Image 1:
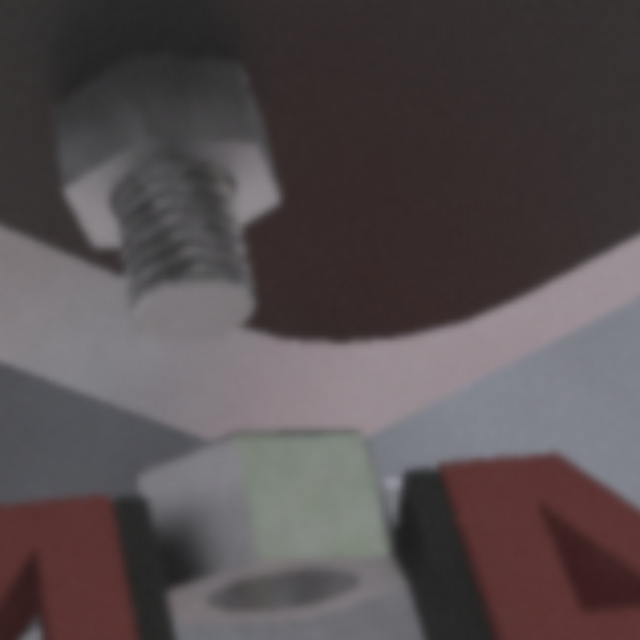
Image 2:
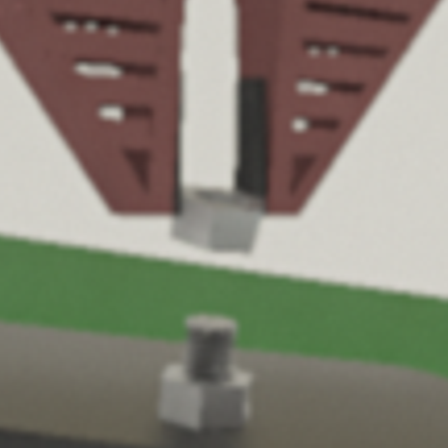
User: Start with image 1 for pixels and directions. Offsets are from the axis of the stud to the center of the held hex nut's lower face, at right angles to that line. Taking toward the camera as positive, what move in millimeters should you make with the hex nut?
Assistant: -2.5 mm
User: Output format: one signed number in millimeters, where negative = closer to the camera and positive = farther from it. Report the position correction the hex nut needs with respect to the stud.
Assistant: 2.5
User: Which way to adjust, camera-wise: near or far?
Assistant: Far.
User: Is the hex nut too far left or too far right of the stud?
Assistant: right
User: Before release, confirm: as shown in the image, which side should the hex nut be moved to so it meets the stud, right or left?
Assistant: Left
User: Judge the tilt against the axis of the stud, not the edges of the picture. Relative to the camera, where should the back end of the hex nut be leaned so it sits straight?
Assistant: Toward the camera
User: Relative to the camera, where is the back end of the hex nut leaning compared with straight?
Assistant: Away from the camera
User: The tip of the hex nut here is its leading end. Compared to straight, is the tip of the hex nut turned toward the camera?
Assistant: Yes
